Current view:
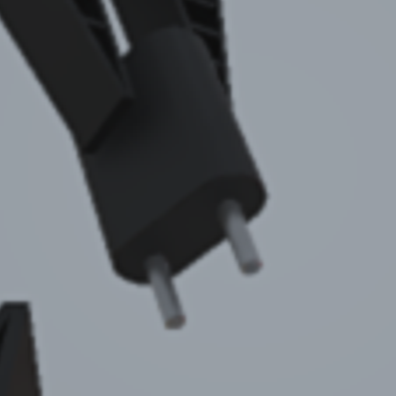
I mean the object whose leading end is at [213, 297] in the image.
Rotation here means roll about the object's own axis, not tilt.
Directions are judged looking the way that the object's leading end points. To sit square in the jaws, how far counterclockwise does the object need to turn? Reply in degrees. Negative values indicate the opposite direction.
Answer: -17.1

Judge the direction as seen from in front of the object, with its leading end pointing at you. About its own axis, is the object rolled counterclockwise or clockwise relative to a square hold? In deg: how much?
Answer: 17.1° clockwise
